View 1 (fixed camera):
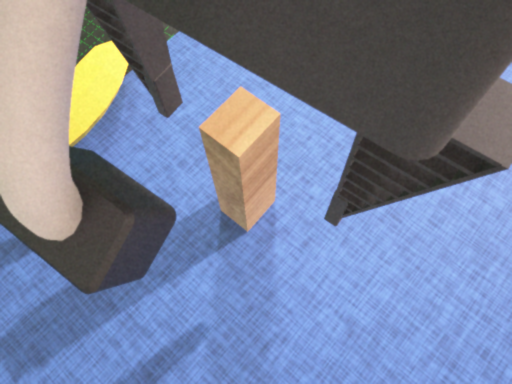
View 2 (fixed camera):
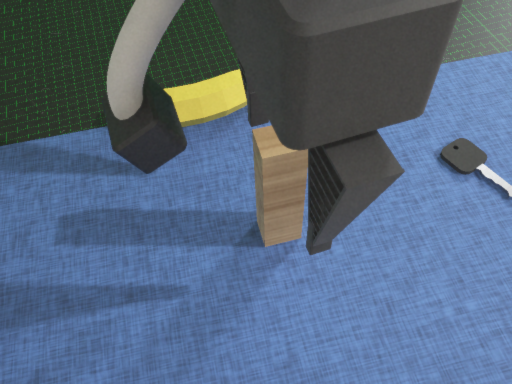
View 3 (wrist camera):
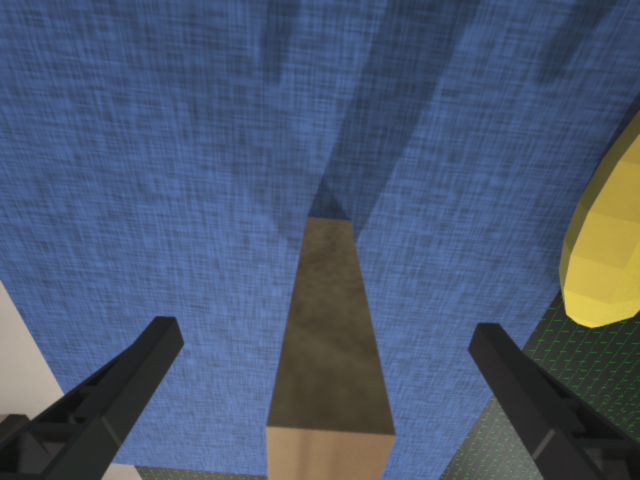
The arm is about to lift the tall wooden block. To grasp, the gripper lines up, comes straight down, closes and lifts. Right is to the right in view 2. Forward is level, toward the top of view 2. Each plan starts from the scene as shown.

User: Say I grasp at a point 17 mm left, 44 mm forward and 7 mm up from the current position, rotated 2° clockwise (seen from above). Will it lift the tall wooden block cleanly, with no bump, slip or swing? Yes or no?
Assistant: No

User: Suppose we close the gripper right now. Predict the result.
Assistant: It's held firmly, and lifts cleanly.

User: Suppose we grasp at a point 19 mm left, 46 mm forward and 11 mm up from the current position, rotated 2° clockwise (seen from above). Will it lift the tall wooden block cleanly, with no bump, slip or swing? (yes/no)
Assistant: no

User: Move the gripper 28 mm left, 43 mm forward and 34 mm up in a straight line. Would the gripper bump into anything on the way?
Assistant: Yes

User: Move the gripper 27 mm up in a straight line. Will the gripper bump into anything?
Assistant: No

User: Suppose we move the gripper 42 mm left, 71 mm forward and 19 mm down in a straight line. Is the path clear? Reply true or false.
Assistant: false

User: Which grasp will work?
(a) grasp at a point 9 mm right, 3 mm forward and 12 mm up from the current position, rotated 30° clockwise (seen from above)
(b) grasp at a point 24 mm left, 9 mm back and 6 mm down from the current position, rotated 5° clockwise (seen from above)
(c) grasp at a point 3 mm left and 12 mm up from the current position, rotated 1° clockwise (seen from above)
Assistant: (c)

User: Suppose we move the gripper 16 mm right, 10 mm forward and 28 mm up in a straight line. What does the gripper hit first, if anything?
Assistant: Nothing

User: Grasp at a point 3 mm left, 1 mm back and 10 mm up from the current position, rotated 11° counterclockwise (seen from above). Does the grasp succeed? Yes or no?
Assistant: Yes

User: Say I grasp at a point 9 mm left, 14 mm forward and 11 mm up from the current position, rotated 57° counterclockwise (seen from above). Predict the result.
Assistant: It slips out as the fingers close.

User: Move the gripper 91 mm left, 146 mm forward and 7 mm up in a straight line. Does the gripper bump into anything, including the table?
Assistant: Yes
